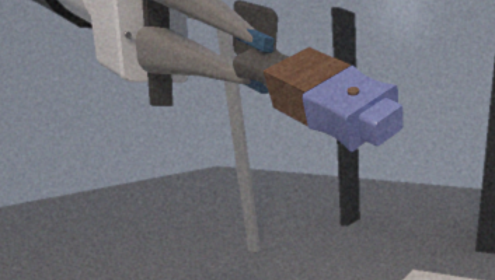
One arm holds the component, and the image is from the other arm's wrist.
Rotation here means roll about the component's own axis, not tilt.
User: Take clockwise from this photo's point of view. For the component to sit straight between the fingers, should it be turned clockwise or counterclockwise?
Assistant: clockwise
